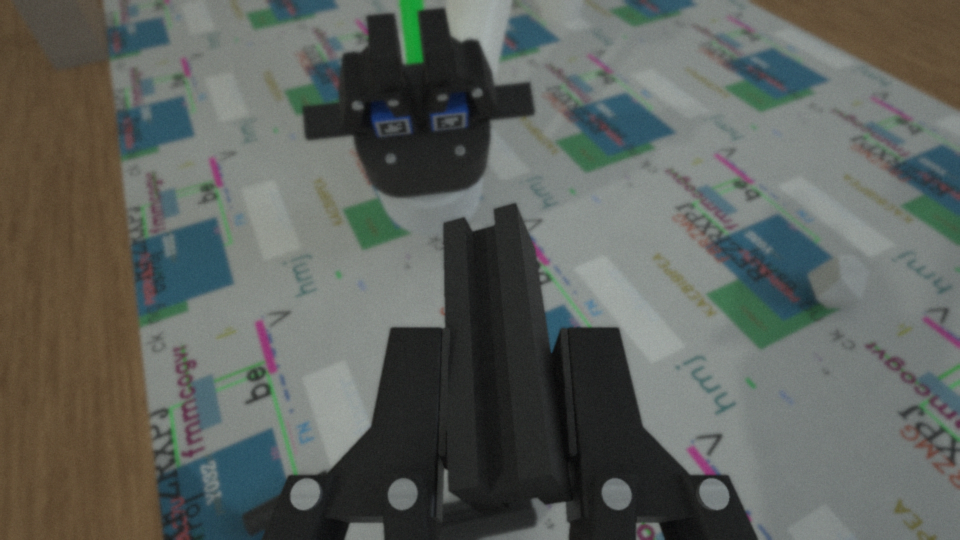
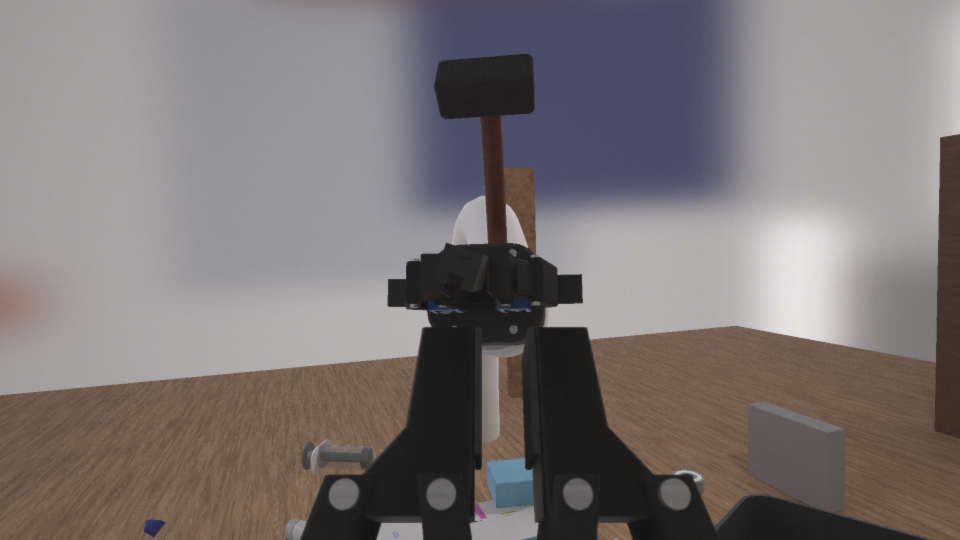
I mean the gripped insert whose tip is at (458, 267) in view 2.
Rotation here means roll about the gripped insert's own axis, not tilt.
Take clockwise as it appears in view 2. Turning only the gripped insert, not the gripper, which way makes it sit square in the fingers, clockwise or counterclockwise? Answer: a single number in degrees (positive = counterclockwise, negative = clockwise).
19

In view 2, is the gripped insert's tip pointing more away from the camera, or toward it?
Toward

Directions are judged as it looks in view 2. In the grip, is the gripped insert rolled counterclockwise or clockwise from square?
Clockwise

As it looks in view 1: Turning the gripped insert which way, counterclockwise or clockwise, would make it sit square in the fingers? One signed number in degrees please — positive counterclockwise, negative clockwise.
-19
